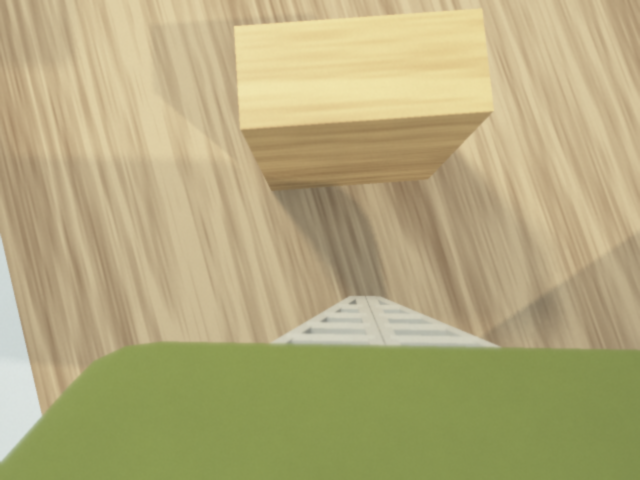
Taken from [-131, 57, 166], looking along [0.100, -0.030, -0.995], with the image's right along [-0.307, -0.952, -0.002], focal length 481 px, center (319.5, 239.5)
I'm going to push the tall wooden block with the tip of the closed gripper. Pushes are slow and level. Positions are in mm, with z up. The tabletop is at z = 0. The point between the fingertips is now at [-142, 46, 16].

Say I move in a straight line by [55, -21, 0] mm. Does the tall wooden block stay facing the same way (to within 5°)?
No

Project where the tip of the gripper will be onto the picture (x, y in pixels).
[371, 129]

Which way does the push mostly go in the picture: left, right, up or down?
up

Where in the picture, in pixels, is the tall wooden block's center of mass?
[352, 120]

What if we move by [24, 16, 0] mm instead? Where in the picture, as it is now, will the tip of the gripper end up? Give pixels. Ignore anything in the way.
[293, 256]

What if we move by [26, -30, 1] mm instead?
[427, 204]

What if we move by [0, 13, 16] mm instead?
[325, 331]

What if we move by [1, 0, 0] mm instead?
[362, 309]

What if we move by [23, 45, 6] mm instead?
[199, 287]

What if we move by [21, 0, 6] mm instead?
[343, 247]
